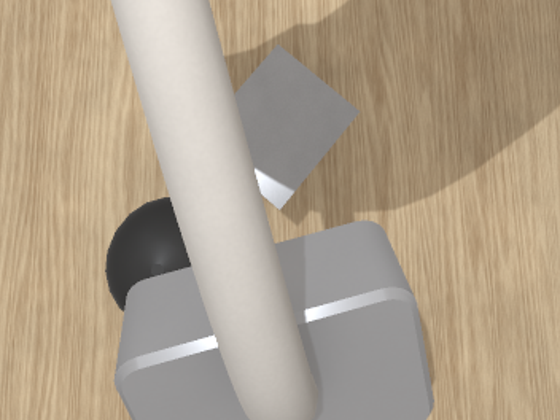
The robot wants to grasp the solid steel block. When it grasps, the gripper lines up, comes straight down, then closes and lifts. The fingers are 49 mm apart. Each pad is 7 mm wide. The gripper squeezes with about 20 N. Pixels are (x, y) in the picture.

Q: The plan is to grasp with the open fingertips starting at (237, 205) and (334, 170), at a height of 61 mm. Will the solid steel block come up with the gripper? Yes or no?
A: No
